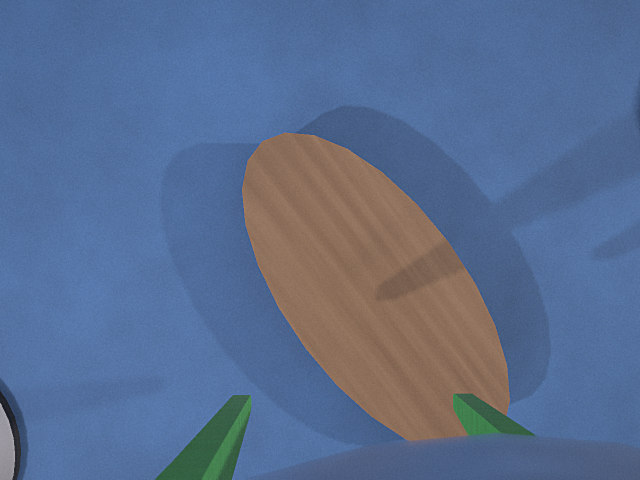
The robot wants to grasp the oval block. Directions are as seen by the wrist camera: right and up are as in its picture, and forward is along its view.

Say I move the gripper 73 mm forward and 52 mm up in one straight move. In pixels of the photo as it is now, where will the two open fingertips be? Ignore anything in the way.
(274, 234) and (406, 233)

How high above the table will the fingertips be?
-8 mm

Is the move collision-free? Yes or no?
No
